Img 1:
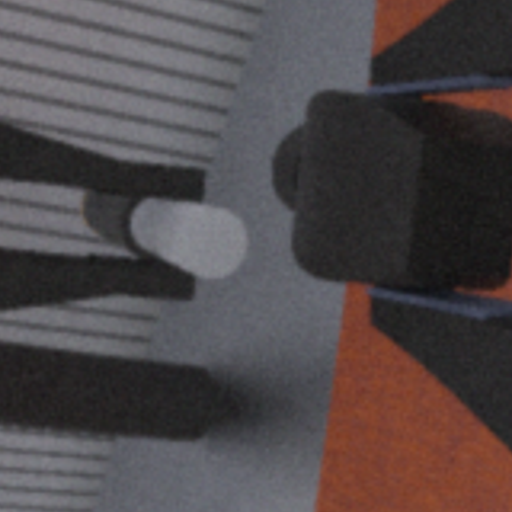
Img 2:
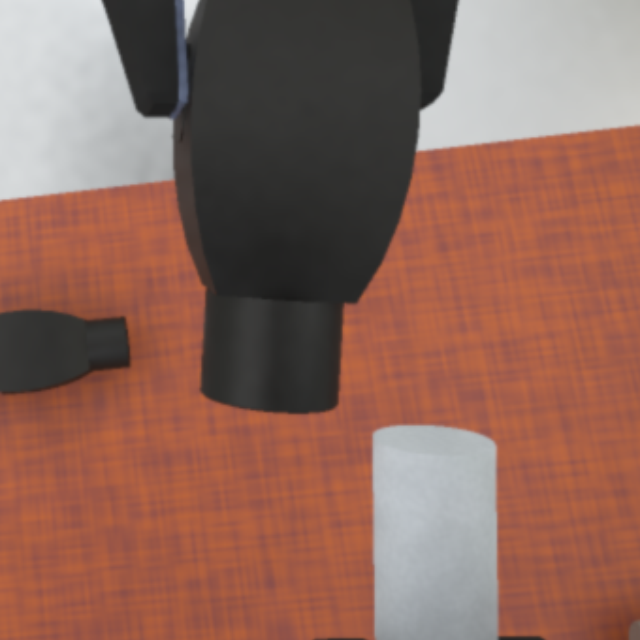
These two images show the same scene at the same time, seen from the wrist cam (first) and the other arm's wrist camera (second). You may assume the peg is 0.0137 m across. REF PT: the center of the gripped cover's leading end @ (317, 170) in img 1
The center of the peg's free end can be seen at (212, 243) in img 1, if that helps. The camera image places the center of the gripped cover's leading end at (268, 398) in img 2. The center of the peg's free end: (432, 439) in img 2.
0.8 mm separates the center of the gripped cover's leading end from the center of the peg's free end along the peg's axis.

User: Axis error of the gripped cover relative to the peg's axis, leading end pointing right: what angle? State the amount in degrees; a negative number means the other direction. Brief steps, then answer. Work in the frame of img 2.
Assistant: Leading end at (268, 398)
50 mm back along its center line: (288, 42)
If it were straight, that would be at (263, 41)
The difference has a component of 24.1 px right
At about 7.24 px/mm, that's 24.1 / 7.24 = 3.3 mm
Its rear end leans asin(3.3 / 50) = 4° that way, so its leading end points left
Answer: -4

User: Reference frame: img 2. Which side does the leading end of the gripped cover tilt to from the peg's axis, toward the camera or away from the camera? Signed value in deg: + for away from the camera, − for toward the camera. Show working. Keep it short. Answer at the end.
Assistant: If it were straight, the gripped cover would be seen about 78° from end-on
It's seen about 79° from end-on
Its rear end leans 79 - 78 = 1° away from the camera, so its leading end points toward the camera
Answer: -1

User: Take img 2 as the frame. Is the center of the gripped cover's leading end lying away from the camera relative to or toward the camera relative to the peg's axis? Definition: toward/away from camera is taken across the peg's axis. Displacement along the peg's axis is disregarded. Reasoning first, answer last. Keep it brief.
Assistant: Img 2: leading end at (268, 398), peg at (432, 439)
Img 1: leading end at (317, 170), peg at (212, 243)
Let g be the gap along the axis, d the offset away from img 2's camera, and s the offset to the right in img 2
s ≈ -20.4 mm
In img 2 it looks 3.9 mm out along the axis: 0.97 g + 0.25 d + 0.02 s = 3.9
In img 1 it looks 14.7 mm out along the axis: 0.24 g + 0.97 d - 0.02 s = 14.7
Solving: g = 0.7 mm, d = 14.6 mm
Answer: away
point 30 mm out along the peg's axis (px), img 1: (254, 257)
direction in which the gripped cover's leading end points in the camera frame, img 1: [-0.18, -0.07, 0.98]
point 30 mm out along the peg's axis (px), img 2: (429, 187)
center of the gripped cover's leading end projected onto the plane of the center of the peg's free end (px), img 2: (268, 403)
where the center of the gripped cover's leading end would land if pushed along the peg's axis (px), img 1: (316, 170)

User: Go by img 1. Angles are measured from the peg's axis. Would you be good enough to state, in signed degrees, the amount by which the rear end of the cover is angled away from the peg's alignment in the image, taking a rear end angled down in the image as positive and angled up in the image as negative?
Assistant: +4°

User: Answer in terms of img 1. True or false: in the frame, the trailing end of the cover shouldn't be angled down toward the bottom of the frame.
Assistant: True

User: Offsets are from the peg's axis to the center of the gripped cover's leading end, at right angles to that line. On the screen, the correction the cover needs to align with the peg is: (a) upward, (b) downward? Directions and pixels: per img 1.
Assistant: (b) downward

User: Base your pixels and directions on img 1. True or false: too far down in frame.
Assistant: False
